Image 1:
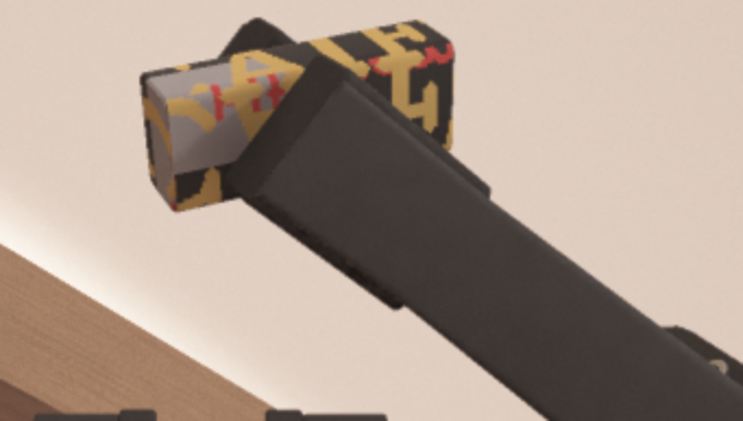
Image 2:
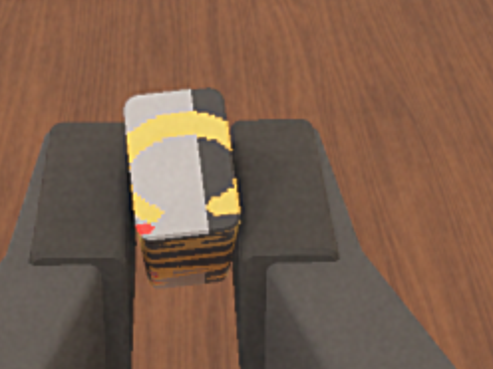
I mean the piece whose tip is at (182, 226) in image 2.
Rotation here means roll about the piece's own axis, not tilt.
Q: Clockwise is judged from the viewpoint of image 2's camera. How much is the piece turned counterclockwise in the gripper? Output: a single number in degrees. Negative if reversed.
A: +6
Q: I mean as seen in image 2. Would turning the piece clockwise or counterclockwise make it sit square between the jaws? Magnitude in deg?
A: 6 deg clockwise
